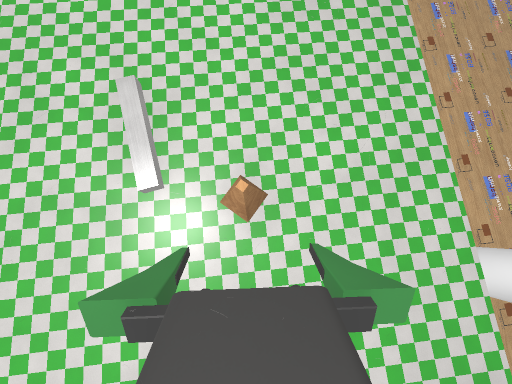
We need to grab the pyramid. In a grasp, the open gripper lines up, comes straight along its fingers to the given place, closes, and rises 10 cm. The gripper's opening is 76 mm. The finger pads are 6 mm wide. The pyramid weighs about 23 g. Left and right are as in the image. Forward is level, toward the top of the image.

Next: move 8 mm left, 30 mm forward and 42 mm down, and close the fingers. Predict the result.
The fingers miss it, and close on air.

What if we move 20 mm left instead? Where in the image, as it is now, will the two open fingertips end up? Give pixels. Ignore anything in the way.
(157, 251) and (278, 246)
